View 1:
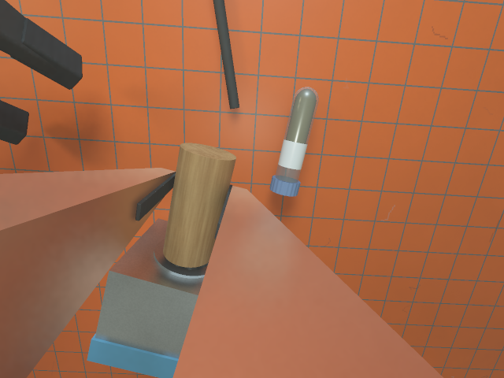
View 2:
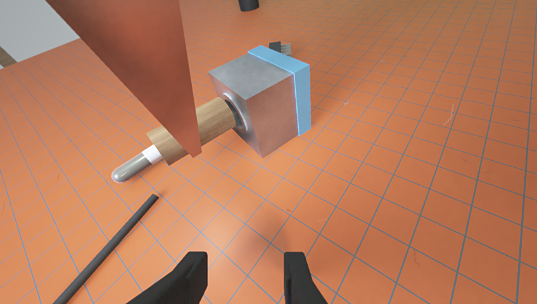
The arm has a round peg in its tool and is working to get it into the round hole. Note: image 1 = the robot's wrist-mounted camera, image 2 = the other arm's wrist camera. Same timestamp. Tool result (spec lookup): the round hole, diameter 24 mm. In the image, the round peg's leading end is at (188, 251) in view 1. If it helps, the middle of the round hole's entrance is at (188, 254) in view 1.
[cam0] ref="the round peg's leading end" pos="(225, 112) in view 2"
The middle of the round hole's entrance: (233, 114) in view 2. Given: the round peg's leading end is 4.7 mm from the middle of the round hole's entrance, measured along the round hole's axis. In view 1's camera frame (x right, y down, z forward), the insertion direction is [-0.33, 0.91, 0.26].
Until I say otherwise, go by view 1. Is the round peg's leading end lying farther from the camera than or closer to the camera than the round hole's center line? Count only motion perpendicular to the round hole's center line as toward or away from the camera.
closer
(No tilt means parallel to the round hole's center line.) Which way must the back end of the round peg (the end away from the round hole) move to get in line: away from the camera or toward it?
Away from the camera
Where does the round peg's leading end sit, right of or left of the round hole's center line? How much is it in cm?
left, 0.02 cm
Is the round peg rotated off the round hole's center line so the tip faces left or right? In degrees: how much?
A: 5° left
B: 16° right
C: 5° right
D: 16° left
C
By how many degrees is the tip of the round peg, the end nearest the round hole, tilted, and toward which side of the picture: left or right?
5° to the right
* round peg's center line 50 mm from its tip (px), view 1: (208, 151)
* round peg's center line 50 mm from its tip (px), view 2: (158, 149)
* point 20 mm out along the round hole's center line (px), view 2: (209, 128)
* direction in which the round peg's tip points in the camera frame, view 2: [0.75, -0.53, 0.39]
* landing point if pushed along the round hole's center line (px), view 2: (231, 109)
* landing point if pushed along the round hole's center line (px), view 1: (186, 259)
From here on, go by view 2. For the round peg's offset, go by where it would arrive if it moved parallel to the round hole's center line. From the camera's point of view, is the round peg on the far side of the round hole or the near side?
The near side
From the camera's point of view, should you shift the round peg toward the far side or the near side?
The far side
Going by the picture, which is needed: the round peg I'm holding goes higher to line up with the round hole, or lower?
lower
